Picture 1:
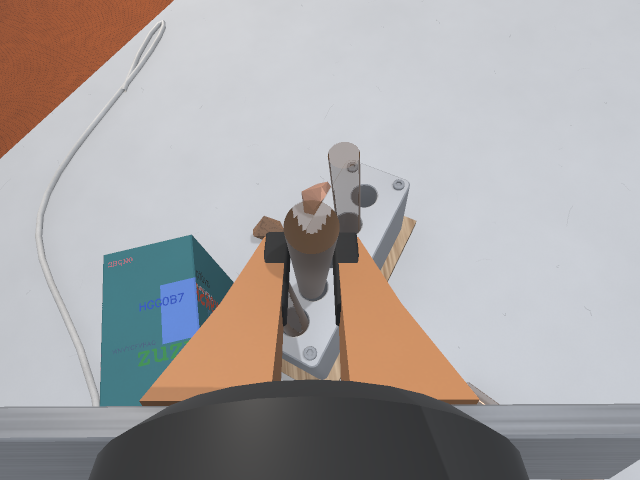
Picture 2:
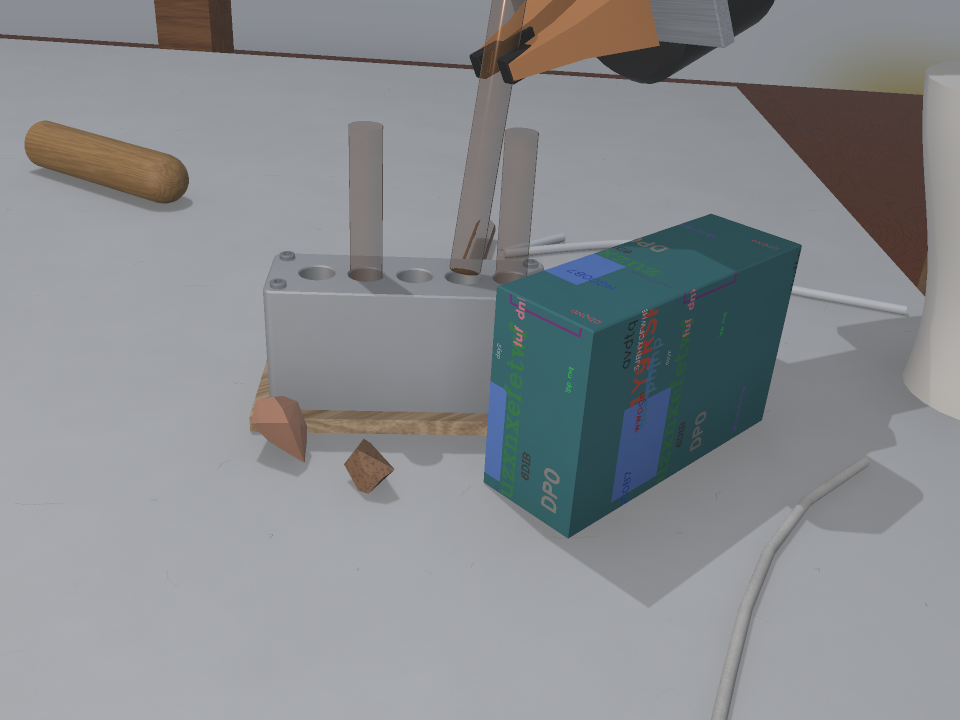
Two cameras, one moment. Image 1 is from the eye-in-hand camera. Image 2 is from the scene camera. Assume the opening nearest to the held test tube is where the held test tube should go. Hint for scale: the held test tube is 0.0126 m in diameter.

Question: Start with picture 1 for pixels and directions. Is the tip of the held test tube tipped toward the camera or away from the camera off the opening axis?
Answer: away

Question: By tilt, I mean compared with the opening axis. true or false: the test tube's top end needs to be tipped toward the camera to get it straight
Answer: false

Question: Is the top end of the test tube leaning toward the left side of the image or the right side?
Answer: Right side

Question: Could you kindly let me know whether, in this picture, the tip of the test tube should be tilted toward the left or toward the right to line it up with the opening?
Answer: The tip should be tilted toward the right.
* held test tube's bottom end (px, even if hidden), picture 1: x=311, y=285
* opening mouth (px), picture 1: x=313, y=287
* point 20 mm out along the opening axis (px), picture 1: x=308, y=272
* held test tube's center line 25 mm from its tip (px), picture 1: x=311, y=278
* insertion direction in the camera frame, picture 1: [0.09, 0.42, 0.90]
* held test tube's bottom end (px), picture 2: x=464, y=271
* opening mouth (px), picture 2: x=463, y=277
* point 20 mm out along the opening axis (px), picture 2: x=465, y=229
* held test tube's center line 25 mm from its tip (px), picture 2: x=475, y=209
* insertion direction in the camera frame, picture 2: [-0.06, 0.88, 0.48]
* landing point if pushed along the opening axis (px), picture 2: x=464, y=277
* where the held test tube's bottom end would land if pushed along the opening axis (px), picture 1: x=311, y=287

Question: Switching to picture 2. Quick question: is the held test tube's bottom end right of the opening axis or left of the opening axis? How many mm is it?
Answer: 0.5 mm right
